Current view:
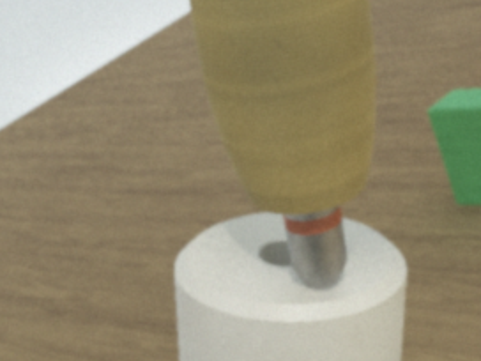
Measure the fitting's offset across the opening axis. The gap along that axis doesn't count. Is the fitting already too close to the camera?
Yes

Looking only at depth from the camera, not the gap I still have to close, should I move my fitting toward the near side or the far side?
Toward the far side.

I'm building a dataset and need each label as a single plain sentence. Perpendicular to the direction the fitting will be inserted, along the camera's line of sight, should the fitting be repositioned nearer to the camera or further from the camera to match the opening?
It should be repositioned further from the camera.

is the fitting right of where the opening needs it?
yes

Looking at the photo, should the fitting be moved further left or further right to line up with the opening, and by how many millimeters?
Further left, 3.2 mm

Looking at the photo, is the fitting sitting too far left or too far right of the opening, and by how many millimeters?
Too far right, 3.2 mm

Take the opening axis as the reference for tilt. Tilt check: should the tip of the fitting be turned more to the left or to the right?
left

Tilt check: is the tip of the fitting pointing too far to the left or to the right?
right

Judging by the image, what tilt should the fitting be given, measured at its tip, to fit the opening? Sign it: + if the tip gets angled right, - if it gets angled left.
-9°
